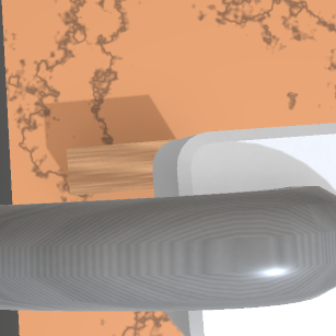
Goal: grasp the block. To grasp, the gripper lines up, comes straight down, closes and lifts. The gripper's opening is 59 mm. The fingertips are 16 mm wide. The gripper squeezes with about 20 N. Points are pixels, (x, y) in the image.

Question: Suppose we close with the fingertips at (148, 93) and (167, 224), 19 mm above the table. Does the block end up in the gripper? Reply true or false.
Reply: true
